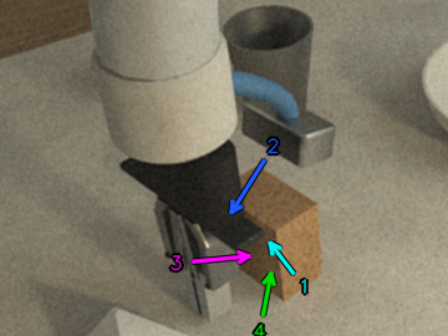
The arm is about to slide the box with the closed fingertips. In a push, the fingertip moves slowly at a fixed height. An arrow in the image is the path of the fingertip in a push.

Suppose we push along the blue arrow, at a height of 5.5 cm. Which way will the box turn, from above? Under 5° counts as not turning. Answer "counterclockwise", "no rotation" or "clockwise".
counterclockwise
